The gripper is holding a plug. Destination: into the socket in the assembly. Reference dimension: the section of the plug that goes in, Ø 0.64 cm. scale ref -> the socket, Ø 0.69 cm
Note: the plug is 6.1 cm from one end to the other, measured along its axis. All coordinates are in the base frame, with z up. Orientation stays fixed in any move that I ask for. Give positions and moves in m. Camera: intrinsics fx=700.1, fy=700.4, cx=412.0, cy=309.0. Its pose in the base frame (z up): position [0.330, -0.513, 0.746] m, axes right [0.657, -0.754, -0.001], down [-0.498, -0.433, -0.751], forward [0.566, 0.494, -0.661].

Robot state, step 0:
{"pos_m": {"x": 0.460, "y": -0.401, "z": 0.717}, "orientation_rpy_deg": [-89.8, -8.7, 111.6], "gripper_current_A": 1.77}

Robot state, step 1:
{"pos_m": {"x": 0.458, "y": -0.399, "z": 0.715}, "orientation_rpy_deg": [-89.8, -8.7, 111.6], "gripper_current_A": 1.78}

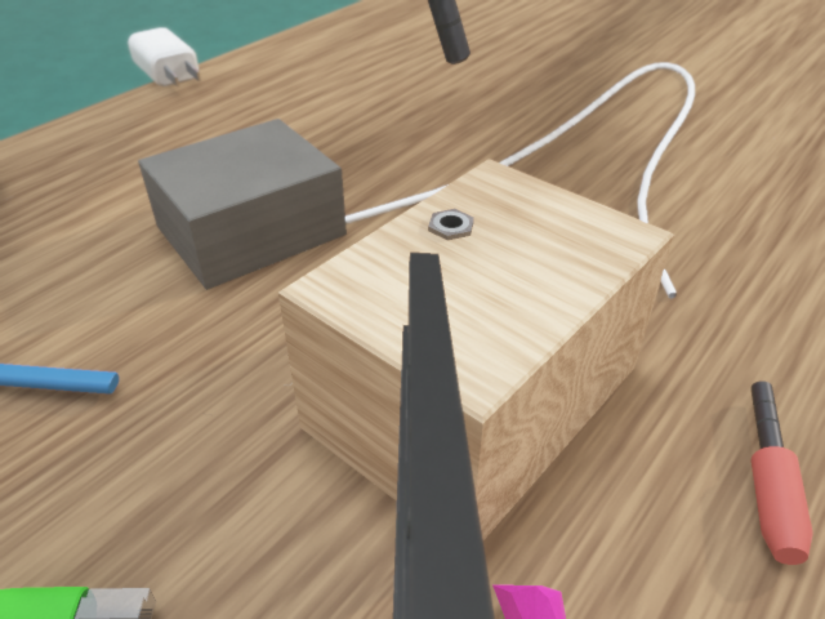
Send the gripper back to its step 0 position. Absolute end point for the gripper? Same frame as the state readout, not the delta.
{"x": 0.460, "y": -0.401, "z": 0.717}

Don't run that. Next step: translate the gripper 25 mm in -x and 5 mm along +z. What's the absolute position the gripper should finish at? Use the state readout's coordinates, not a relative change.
{"x": 0.433, "y": -0.399, "z": 0.720}
